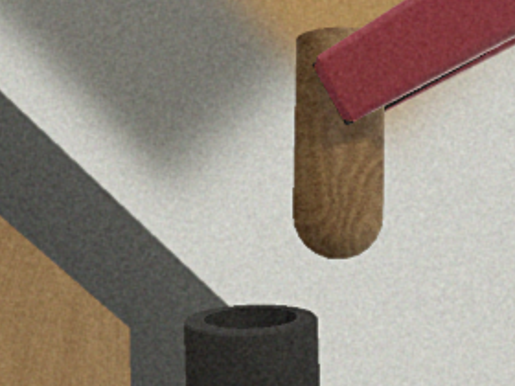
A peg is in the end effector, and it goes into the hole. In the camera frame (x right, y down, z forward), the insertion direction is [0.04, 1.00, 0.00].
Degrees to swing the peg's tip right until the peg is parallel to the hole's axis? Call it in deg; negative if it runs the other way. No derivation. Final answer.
3
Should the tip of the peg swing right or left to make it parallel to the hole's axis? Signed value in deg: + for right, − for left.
3
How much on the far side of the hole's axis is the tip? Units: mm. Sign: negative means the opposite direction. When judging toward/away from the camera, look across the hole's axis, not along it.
-1
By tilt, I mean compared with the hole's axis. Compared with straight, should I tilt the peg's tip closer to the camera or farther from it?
Farther from the camera.
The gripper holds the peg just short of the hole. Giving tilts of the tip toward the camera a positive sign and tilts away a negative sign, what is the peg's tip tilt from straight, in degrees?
+6°
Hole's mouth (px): [250, 317]
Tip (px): [336, 259]
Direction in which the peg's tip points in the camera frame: [-0.03, 0.99, -0.10]
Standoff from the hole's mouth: 11 mm
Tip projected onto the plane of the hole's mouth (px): [339, 316]
